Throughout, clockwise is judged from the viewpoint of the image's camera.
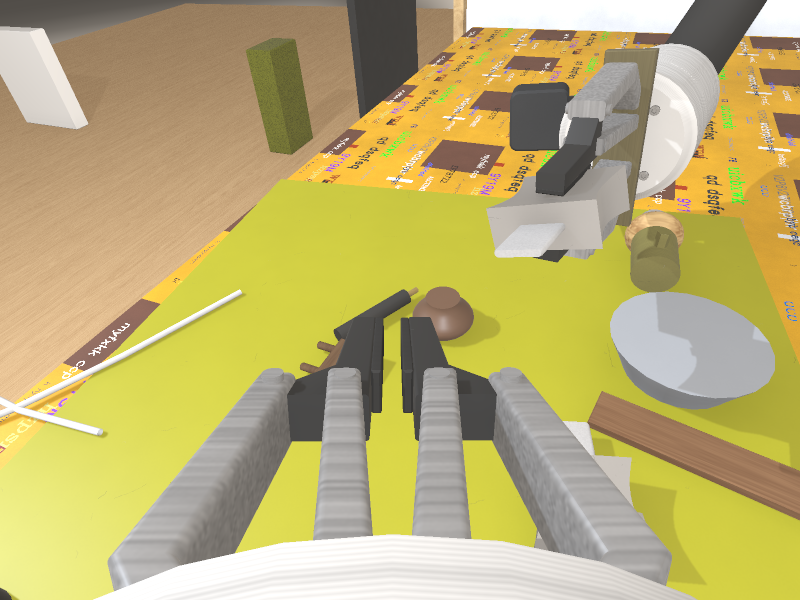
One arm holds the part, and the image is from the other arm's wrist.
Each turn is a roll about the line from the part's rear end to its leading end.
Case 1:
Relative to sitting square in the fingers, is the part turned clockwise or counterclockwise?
Counterclockwise
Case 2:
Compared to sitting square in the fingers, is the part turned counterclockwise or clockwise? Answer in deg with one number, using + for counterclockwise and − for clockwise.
13
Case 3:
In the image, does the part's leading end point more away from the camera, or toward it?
Toward
